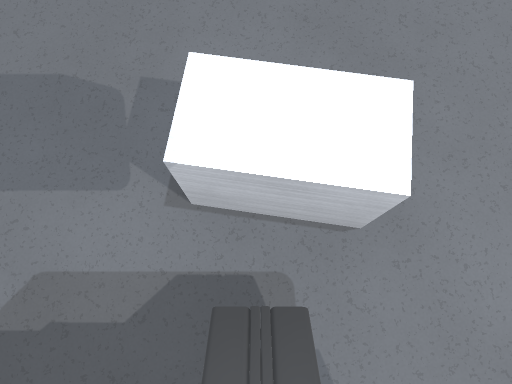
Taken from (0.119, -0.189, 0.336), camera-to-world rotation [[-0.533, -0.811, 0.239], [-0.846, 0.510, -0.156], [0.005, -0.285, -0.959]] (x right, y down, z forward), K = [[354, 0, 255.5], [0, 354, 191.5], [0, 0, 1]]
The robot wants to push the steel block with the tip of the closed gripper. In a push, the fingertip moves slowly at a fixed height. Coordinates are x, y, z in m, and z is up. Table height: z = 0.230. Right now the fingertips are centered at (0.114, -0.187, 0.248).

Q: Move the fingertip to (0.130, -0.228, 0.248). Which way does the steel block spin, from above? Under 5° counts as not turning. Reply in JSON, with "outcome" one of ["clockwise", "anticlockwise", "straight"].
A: {"outcome": "anticlockwise"}

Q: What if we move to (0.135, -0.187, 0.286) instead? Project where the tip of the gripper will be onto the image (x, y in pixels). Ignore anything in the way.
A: (187, 206)

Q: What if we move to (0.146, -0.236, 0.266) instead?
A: (366, 79)
